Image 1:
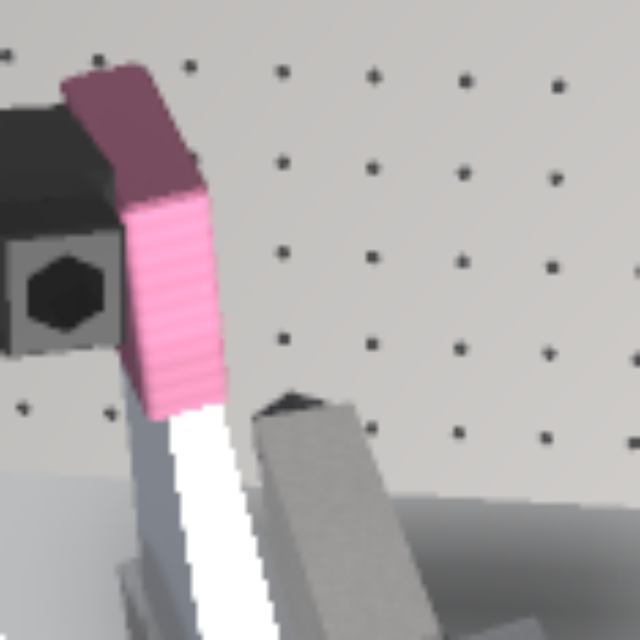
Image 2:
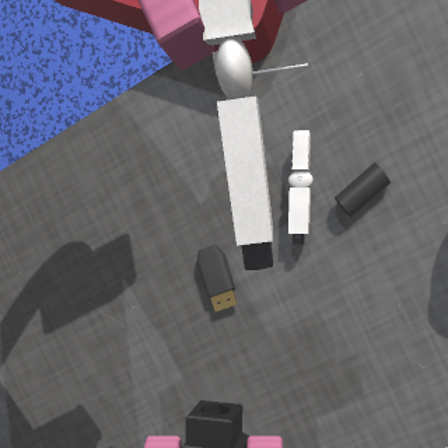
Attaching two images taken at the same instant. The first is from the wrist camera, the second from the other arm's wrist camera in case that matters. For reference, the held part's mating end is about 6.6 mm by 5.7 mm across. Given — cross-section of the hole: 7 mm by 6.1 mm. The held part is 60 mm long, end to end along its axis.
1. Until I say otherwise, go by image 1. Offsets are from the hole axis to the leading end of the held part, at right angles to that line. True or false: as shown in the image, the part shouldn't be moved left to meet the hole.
False

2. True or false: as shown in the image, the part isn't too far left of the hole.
True

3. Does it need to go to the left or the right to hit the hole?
left

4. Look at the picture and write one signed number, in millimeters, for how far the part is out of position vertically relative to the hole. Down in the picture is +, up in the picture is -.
-1.7 mm

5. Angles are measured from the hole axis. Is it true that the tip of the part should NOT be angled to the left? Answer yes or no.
no

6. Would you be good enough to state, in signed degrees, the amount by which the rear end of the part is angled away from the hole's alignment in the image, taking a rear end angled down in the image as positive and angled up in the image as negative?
+6.3°

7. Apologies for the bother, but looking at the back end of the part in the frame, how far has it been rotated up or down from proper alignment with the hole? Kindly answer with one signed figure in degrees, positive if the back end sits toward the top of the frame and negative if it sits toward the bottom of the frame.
-6.3°

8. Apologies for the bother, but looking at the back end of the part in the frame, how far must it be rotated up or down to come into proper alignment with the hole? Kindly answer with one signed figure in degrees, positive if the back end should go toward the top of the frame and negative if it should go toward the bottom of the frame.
+6.3°

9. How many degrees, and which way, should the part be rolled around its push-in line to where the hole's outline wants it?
8.1° clockwise.

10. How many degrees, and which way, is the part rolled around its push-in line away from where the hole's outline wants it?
8.1° counterclockwise.
